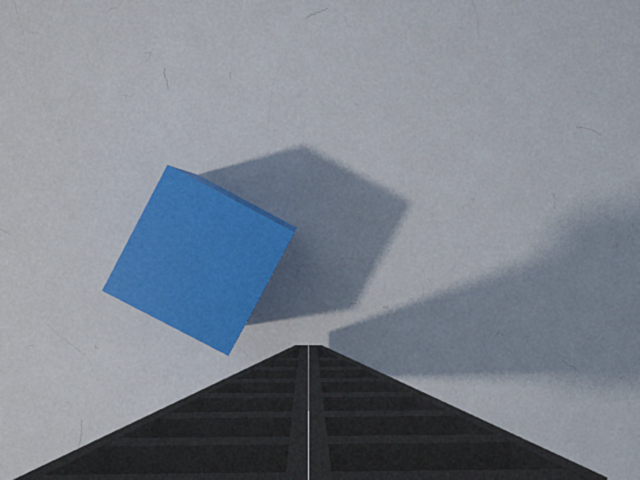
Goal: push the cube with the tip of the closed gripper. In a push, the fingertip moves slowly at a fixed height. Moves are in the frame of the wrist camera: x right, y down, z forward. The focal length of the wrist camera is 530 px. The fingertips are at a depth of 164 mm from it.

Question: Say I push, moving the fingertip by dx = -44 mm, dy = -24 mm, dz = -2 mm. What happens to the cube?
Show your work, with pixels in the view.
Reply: The push goes from (308, 368) to (162, 292).
In the view, it goes mostly left.
The center of mass is at (211, 255). Projected to the push's height, it's at (215, 253).
The push's line passes below the center of mass.
Pushing left, below the center of mass, turns it clockwise.
Answer: It slides, and turns clockwise by about 65° (seen from above).
